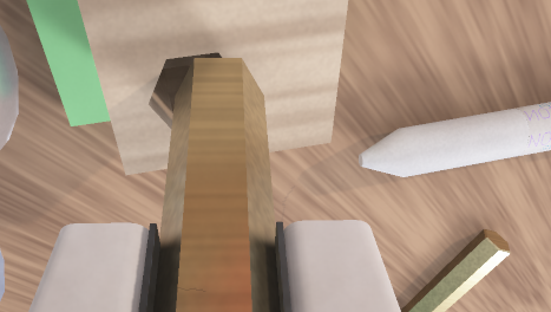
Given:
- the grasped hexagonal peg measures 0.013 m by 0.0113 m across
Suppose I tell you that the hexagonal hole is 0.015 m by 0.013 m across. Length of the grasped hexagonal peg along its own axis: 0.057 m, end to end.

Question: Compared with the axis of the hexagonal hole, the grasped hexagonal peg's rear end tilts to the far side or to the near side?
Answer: Near side
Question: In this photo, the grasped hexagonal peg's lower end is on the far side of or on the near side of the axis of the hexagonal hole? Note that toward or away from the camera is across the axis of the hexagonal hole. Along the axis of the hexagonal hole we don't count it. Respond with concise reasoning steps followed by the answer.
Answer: Tip at (219,93), hexagonal hole at (197,97)
Gap along the axis ≈ 2.7 mm
Pushed straight in, it lands at (216,83)
Its miss has a component of 6.7 px to the near side
Scale that way ≈ 6.09 px/mm
Offset = 6.7 / 6.09 = 1.1 mm
Answer: Near side
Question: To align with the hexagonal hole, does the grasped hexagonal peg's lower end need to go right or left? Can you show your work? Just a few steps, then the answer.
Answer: Tip at (219,93), hexagonal hole at (197,97)
Gap along the axis ≈ 2.7 mm
Pushed straight in, it lands at (216,83)
Its miss has a component of 22.2 px right
Scale that way ≈ 6.62 px/mm
Offset = 22.2 / 6.62 = 3.4 mm
Answer: Left
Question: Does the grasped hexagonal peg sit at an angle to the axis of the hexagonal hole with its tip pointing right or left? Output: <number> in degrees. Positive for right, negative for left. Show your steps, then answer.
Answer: Tip at (219,93)
30 mm back along its center line: (218,241)
If it were straight, that would be at (269,239)
The difference has a component of 49.4 px left
At about 8.95 px/mm, that's 49.4 / 8.95 = 5.5 mm
Its rear end leans asin(5.5 / 30) = 11° that way, so its tip points right
Answer: 11
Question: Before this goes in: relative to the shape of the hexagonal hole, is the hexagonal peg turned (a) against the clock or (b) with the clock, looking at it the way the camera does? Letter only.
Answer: b
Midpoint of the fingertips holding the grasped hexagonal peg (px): (218,251)
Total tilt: 11°
